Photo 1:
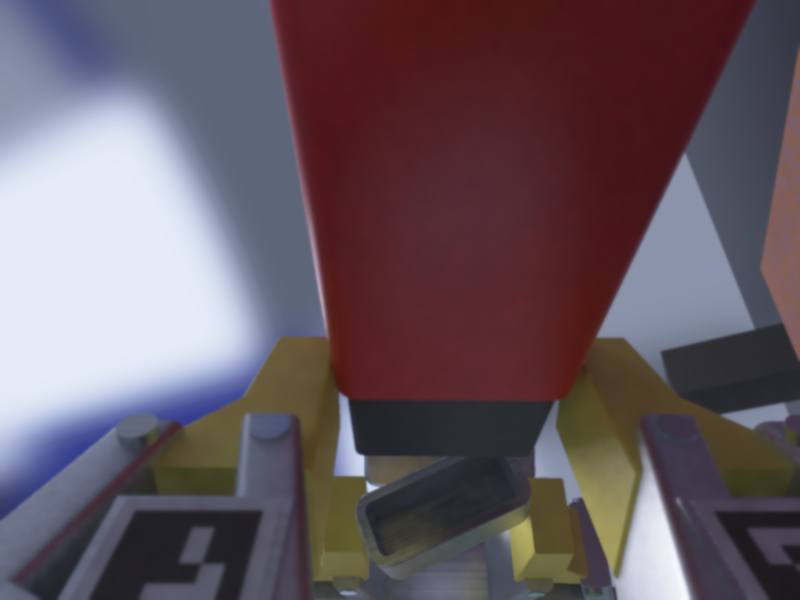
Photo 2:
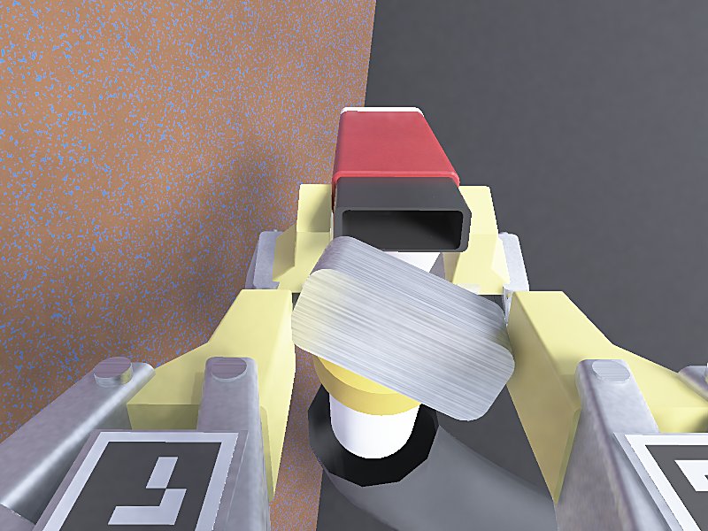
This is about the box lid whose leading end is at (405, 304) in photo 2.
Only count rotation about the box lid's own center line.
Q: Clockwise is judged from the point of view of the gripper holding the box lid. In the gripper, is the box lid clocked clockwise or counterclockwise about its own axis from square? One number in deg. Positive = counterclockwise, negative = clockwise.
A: -23

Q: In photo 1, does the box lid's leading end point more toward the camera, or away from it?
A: toward

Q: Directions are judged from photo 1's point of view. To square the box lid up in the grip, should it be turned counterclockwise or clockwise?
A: clockwise

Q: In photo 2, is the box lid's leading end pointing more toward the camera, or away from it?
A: away
